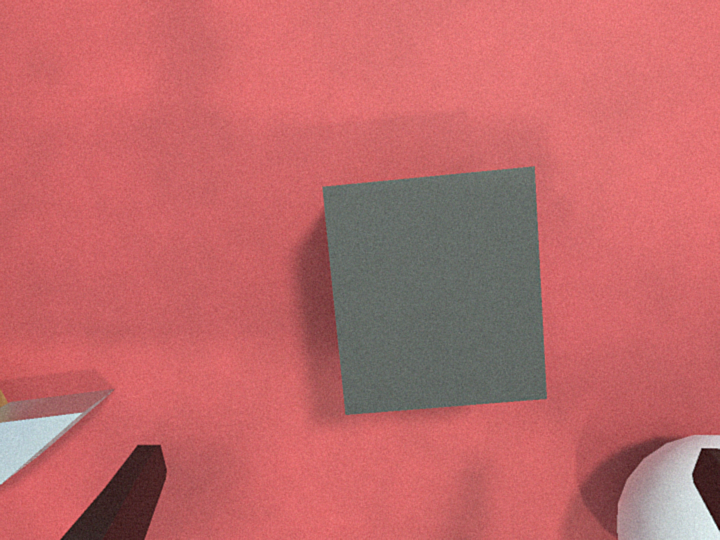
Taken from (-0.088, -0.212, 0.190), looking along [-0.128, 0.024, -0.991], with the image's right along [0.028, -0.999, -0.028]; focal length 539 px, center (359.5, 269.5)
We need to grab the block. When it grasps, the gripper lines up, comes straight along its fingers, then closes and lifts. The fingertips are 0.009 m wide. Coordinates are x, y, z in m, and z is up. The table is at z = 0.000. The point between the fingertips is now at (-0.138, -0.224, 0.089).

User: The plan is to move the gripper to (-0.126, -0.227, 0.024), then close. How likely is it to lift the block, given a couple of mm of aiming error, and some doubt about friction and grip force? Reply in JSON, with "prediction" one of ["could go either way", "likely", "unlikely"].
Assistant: {"prediction": "likely"}

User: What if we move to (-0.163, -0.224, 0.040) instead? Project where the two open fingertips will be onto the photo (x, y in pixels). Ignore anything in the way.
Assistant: (229, 459) and (588, 461)

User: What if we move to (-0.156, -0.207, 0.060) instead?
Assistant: (143, 468) and (554, 471)
